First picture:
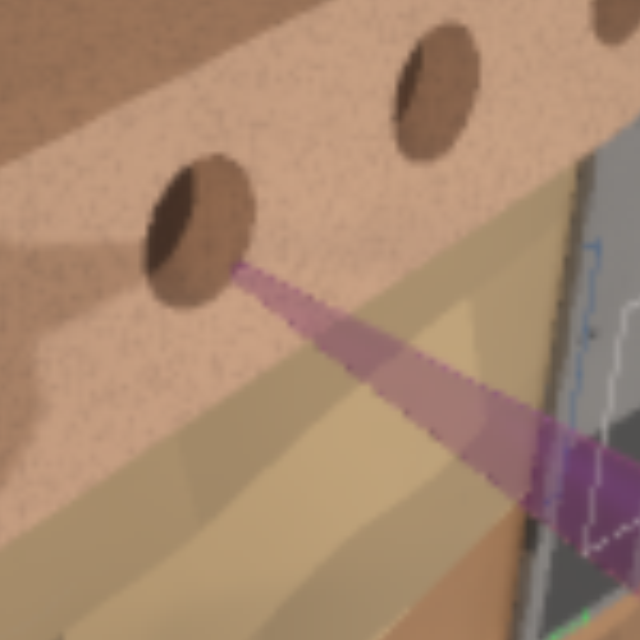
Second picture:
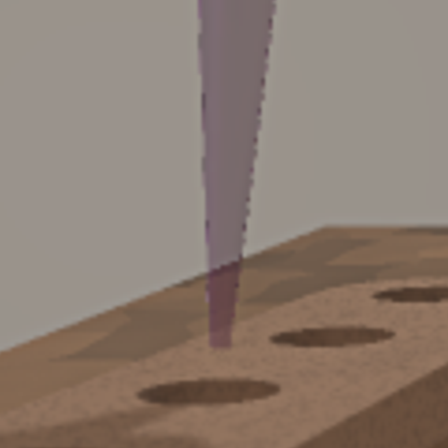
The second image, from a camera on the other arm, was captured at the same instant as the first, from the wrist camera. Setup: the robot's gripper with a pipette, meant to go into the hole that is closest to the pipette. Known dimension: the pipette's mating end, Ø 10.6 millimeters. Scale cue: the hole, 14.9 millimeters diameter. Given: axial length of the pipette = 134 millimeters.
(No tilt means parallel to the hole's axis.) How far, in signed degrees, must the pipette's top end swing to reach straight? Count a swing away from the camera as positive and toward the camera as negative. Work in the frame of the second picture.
+5.8°

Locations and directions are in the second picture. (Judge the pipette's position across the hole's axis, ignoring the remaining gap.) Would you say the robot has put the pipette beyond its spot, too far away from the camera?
No

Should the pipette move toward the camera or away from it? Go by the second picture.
away

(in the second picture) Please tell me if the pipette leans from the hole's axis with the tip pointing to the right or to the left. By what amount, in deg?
Left, 5.4°

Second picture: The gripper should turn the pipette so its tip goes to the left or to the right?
So the tip goes to the right.

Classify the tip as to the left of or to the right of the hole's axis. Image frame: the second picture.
Right
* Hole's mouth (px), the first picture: [201, 233]
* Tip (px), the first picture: [237, 270]
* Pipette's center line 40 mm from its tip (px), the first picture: [575, 486]
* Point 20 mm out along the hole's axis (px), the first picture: [369, 306]
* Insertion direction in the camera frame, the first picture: [-0.82, -0.40, 0.41]
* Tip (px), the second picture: [219, 346]
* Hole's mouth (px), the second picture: [208, 391]
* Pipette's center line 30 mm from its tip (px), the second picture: [234, 52]
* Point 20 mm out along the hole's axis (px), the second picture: [198, 197]
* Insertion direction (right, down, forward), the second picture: [0.05, 1.00, 0.06]
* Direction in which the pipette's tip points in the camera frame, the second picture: [-0.04, 0.99, 0.17]
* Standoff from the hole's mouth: 5 mm
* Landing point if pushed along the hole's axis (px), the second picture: [222, 393]
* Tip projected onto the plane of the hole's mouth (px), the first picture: [198, 253]

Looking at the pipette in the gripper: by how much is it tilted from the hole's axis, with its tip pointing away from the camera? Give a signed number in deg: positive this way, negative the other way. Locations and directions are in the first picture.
-2.4

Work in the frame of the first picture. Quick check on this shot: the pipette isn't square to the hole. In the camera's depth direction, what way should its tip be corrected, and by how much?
Away from the camera, 2.4°
